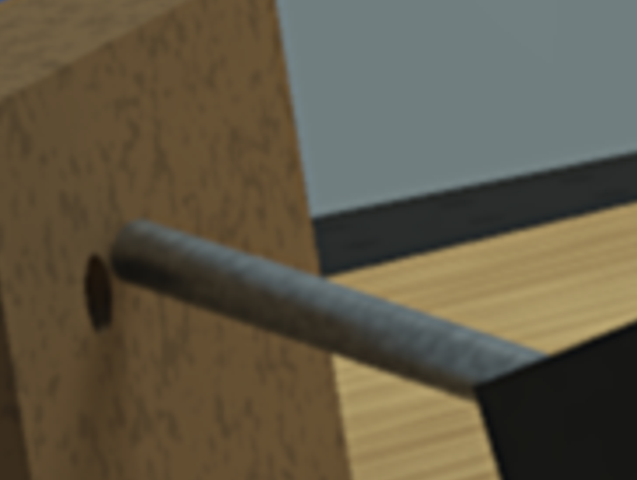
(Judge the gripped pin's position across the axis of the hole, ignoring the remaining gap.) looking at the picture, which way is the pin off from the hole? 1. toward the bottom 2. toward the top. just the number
2
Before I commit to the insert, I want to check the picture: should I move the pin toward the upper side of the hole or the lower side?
Move it toward the lower side in the picture.
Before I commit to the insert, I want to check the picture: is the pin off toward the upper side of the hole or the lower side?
It's off toward the upper side in the picture.
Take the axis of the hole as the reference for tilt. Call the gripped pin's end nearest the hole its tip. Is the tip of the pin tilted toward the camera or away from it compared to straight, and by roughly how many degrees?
Away from the camera, 29°
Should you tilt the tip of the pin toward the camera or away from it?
toward
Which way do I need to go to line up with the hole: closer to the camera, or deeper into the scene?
Closer to the camera.
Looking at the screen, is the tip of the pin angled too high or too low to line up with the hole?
Too high
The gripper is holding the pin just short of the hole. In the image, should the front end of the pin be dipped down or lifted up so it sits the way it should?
down
